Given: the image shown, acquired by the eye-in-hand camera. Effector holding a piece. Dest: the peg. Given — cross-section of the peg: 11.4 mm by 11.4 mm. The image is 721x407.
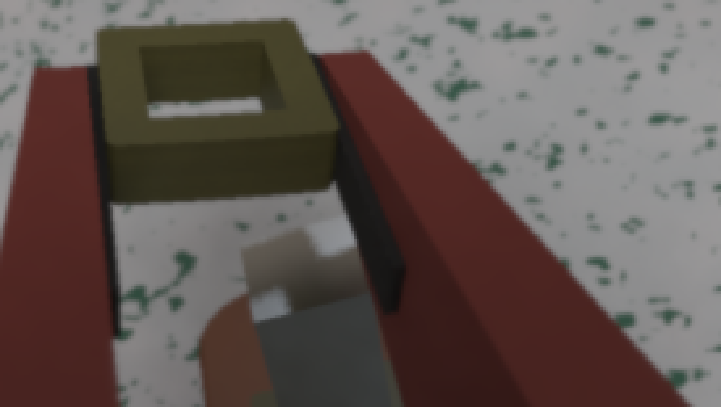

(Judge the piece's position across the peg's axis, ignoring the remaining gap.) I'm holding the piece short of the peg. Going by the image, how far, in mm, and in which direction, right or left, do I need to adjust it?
5.6 mm, right

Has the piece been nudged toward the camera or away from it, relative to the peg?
Away from it

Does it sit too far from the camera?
Yes.

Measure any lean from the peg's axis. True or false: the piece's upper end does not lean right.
false

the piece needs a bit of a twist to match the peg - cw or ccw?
cw

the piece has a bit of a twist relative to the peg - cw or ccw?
ccw

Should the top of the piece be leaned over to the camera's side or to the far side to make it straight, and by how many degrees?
To the camera's side, 2 degrees.
